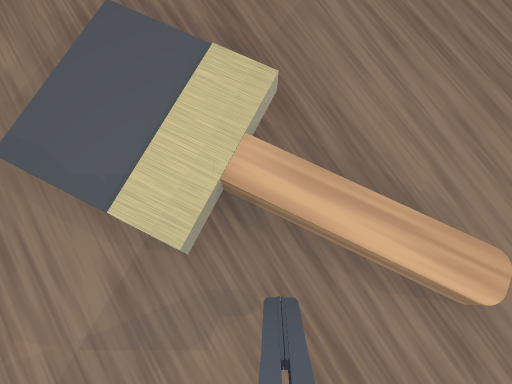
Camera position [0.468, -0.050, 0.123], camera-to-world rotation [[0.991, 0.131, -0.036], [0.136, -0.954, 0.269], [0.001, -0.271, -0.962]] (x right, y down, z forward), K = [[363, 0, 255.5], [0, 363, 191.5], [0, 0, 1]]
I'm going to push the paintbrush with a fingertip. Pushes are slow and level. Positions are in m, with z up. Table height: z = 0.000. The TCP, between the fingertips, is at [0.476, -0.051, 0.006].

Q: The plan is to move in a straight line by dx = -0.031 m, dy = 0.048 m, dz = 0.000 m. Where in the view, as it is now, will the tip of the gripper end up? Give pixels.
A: [207, 146]

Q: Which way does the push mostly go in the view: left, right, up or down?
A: up

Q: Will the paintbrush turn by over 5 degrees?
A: No.

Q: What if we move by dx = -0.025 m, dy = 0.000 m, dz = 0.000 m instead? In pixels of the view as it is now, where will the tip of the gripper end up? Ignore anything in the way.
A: [201, 290]

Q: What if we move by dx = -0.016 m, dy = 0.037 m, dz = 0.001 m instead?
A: [246, 179]

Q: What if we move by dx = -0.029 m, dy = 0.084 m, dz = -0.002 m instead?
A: [230, 61]

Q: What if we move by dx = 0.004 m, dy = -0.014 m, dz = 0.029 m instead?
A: [298, 374]

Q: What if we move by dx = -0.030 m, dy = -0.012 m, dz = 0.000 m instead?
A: [178, 329]
